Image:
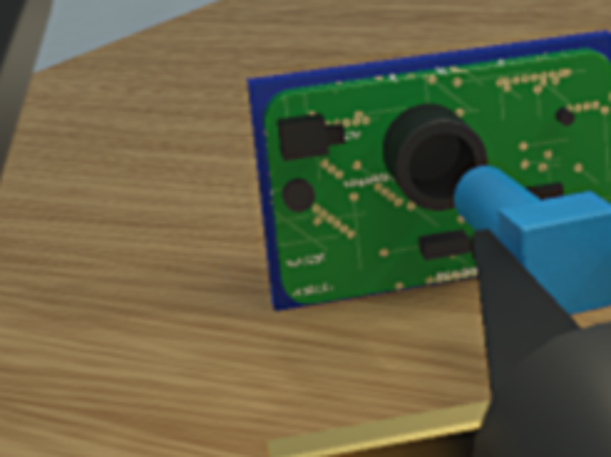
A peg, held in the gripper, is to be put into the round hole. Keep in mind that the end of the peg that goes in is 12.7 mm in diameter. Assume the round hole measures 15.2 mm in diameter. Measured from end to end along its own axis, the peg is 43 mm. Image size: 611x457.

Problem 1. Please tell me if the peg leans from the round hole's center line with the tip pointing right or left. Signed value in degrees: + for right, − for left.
-6
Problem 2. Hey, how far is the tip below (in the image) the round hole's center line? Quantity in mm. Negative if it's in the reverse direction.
2
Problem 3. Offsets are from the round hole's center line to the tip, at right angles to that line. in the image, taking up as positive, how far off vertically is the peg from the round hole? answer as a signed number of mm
-2 mm
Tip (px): (482, 195)
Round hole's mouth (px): (442, 166)
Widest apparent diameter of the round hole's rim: 69 px
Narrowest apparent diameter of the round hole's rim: 63 px
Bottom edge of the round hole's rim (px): (442, 198)
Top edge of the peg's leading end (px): (483, 166)
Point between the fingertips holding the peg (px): (536, 229)
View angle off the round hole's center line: 22°
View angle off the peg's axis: 28°
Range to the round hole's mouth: 30.6 cm
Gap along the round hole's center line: 17 mm
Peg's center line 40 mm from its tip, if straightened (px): (544, 264)
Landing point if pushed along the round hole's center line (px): (461, 171)
